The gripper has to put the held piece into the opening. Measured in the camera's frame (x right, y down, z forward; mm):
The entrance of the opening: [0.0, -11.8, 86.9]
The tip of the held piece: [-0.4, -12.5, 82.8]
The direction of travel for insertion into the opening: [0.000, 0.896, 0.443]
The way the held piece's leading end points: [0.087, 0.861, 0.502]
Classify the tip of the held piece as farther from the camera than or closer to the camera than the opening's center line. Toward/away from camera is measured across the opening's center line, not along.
closer

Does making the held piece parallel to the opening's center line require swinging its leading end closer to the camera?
yes

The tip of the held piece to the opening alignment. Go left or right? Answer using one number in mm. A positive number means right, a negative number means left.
+0.4

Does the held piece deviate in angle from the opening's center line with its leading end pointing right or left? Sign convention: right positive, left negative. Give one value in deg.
+5.0
